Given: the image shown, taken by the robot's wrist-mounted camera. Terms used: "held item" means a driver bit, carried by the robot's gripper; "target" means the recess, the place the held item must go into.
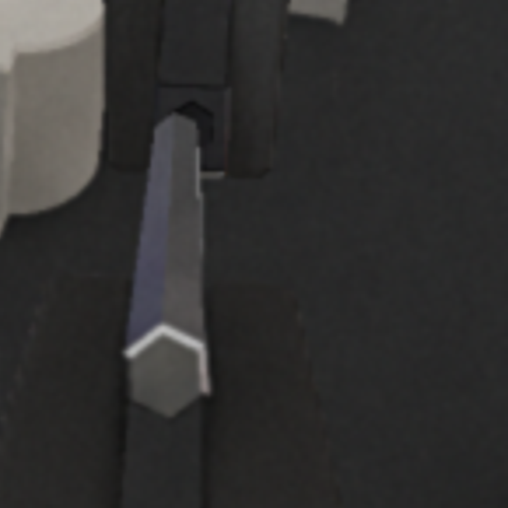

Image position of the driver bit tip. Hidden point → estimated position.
(177, 136)
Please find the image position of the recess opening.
(191, 127)
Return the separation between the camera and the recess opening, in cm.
14.5 cm
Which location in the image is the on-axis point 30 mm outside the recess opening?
(194, 106)
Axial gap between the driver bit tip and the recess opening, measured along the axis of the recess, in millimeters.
Unclear when looking along the axis: about 0 to 15 mm. A look from the side would help.
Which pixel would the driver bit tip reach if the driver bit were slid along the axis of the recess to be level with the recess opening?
(177, 137)
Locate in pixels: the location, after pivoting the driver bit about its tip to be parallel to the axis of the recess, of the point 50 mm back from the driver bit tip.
(175, 100)
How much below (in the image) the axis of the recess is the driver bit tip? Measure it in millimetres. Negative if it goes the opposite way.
1
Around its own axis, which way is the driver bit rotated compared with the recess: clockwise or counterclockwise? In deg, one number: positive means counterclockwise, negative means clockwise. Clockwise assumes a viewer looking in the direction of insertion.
8
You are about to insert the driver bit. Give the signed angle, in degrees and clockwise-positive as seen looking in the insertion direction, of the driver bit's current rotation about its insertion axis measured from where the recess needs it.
-8°
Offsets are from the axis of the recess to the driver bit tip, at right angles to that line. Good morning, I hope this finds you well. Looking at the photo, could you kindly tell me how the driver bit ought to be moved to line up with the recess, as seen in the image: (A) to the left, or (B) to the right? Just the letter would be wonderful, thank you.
B
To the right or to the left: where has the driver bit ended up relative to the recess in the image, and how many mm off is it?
To the left, 1 mm
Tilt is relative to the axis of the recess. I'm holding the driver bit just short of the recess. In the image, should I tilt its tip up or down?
Down
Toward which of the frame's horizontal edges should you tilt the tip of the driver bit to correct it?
Toward the bottom edge
